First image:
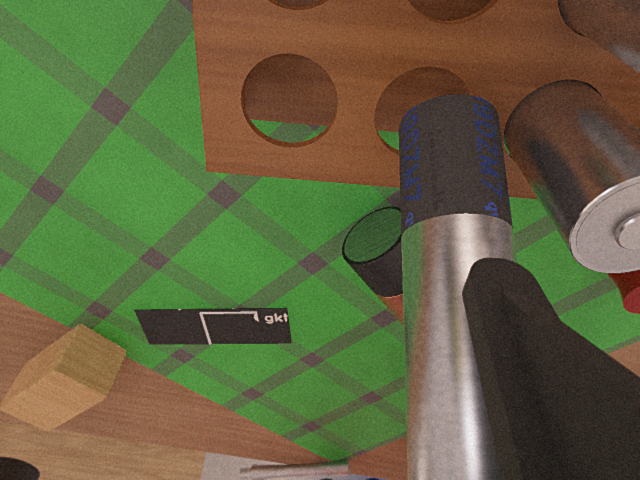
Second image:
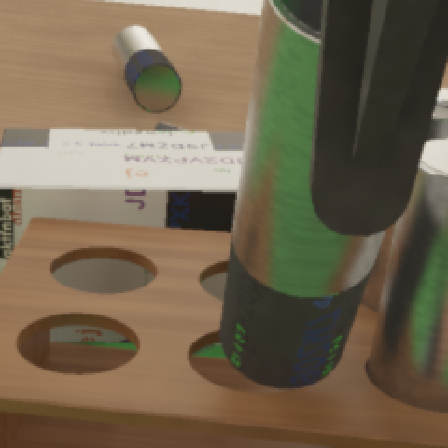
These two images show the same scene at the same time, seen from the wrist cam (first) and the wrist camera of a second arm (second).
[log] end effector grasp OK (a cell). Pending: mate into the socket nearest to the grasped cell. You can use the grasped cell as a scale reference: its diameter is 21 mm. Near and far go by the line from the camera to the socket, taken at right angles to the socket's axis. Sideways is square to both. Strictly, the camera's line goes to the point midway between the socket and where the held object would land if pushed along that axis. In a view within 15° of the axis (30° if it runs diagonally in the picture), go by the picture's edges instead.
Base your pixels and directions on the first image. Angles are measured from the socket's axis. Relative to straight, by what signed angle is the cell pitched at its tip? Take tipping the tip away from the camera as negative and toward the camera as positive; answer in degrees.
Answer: +25°

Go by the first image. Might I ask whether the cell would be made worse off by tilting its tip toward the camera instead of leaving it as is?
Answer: Yes

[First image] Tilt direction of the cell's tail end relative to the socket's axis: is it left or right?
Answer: Left

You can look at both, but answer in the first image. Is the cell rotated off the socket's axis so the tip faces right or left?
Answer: Right

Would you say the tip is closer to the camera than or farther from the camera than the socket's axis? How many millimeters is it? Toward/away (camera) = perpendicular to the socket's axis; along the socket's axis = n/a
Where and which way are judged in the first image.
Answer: 2.3 mm farther

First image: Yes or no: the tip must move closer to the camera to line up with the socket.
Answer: Yes
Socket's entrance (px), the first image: (422, 115)
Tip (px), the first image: (447, 125)
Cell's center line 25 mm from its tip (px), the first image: (455, 230)
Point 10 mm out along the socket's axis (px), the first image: (429, 135)
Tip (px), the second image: (281, 336)
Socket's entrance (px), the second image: (250, 359)
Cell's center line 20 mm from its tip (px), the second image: (298, 265)
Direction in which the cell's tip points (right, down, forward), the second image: [0.04, 0.51, 0.86]
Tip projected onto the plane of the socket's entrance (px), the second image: (278, 360)
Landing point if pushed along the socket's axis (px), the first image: (443, 116)

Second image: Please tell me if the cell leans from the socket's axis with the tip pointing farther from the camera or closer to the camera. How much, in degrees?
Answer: 28° farther

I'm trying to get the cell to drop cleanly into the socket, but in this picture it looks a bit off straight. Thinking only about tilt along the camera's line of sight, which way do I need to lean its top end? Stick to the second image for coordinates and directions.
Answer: Away from the camera
